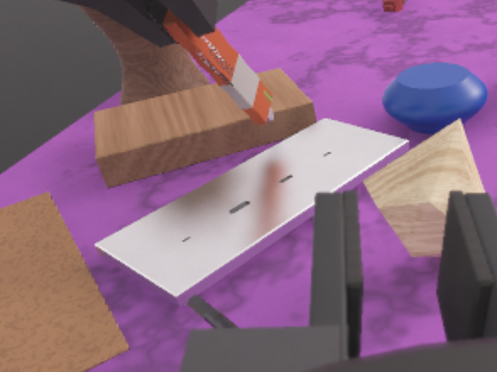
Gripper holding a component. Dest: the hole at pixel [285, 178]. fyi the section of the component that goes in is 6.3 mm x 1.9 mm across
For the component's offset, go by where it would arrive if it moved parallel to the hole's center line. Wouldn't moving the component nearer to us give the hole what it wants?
Yes
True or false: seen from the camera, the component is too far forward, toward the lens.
False
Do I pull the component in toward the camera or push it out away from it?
Pull it in toward the camera, 48.1 mm.
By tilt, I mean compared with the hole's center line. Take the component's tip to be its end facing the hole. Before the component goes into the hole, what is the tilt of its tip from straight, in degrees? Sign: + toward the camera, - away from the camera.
-28°
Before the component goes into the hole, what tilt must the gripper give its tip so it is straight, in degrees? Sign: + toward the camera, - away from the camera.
+28°
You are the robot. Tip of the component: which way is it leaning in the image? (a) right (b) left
a
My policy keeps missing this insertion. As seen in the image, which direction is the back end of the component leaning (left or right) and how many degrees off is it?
Left, 20 degrees
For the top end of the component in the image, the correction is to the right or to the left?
right
